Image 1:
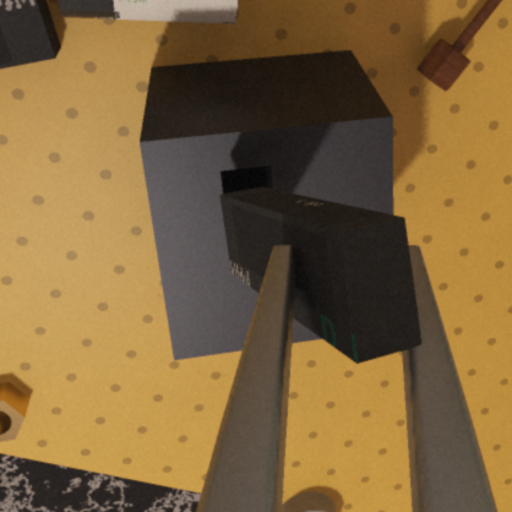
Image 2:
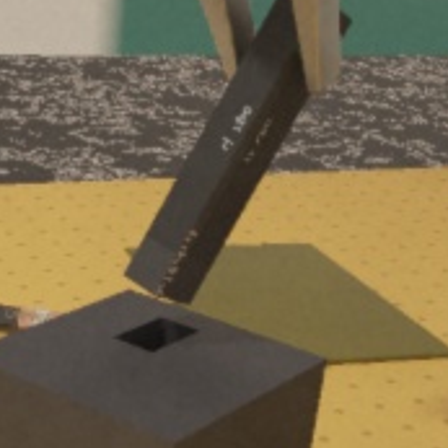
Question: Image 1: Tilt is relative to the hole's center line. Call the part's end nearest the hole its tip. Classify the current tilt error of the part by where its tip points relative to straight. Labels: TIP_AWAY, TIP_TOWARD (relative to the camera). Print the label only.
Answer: TIP_AWAY

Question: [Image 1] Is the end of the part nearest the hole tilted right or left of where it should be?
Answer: left

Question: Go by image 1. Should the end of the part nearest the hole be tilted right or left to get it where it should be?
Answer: right

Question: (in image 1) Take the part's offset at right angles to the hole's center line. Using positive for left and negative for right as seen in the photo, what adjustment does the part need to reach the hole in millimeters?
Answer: -1 mm

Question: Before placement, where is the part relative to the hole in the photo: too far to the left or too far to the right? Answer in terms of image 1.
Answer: It's too far to the left.

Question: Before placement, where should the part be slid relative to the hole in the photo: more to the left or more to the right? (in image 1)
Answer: It should be slid more to the right.
